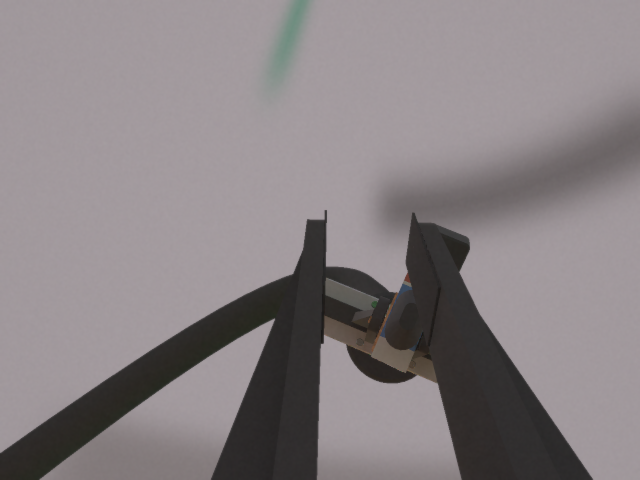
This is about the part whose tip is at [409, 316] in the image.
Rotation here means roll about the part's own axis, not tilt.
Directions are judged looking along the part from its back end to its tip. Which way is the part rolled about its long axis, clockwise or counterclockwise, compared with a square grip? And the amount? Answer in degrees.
2° counterclockwise
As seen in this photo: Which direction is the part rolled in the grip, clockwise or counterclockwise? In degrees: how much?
2° clockwise
